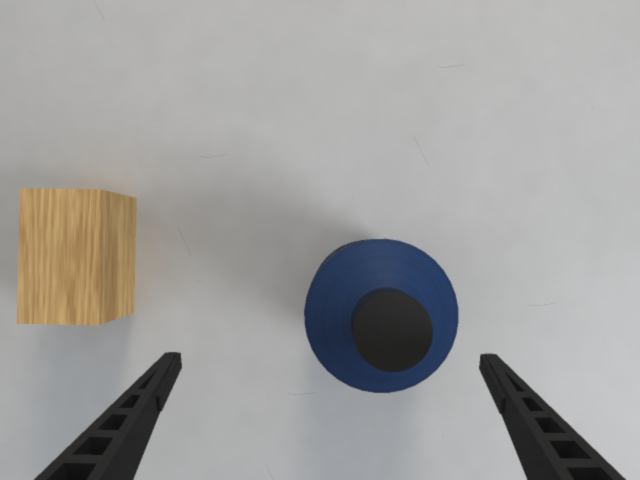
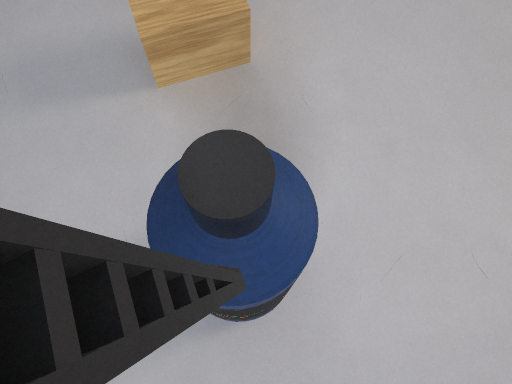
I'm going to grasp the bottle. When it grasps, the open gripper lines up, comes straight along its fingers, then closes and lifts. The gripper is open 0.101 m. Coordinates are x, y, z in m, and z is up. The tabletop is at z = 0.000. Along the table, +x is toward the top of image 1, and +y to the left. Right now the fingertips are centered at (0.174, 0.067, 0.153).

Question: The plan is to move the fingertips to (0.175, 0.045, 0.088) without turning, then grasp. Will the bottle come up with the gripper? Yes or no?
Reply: Yes

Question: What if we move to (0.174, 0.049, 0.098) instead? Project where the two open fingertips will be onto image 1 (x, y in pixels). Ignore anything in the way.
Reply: (257, 333) and (488, 334)

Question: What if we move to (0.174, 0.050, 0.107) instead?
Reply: (252, 336) and (491, 337)

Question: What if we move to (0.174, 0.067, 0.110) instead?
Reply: (209, 338) and (451, 339)

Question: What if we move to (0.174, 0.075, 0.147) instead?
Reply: (163, 356) and (451, 357)
